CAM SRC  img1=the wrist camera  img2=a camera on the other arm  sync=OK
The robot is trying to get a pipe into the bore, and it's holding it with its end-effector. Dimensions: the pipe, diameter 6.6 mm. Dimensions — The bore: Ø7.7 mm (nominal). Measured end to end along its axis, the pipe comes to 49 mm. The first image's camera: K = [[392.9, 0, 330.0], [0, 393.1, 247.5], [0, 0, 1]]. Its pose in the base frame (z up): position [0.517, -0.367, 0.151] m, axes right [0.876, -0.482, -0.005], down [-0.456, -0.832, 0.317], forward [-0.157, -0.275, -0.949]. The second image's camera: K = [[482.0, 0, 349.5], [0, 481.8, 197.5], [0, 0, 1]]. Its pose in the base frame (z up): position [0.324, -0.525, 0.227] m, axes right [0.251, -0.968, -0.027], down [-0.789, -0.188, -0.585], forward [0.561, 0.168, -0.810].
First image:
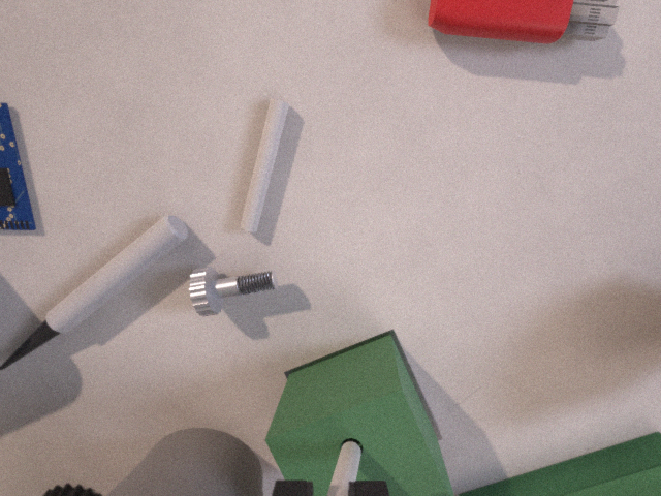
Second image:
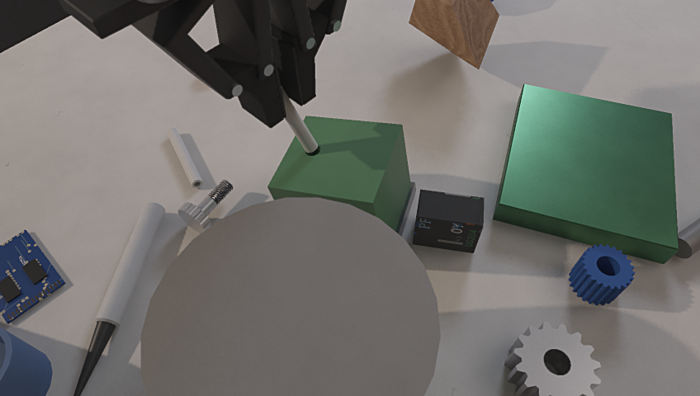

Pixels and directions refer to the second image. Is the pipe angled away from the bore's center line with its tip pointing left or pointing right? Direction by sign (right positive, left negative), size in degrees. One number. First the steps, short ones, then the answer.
Tip at (311, 147)
20 mm back along its center line: (292, 117)
If it were straight, that would be at (300, 117)
The difference has a component of 7.9 px left
At about 2.17 px/mm, that's 7.9 / 2.17 = 3.6 mm
Its tail end leans asin(3.6 / 20) = 10° that way, so its tip points right
Answer: 10
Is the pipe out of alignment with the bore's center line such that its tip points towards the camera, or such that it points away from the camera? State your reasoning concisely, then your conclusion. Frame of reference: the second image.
Tip at (311, 147)
20 mm back along its center line: (292, 117)
If it were straight, that would be at (300, 117)
The difference has a component of 3.2 px away from the camera
At about 1.38 px/mm, that's 3.2 / 1.38 = 2.3 mm
Its tail end leans asin(2.3 / 20) = 7° that way, so its tip points towards the camera
Answer: Towards
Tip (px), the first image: (351, 451)
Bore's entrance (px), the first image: (351, 448)
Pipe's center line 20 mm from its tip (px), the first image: (342, 486)
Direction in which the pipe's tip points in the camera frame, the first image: [0.17, 0.03, 0.98]
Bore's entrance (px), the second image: (312, 150)
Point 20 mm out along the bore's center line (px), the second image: (302, 120)
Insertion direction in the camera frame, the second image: [0.19, 0.62, 0.76]
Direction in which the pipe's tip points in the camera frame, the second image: [0.39, 0.63, 0.68]
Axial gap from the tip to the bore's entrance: 1.8 mm
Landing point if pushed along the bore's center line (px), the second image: (312, 150)
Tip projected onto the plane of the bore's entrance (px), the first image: (351, 448)
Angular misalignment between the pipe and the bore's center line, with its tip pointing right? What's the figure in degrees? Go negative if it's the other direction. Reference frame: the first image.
6
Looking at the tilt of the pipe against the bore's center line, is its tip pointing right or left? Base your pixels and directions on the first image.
Right
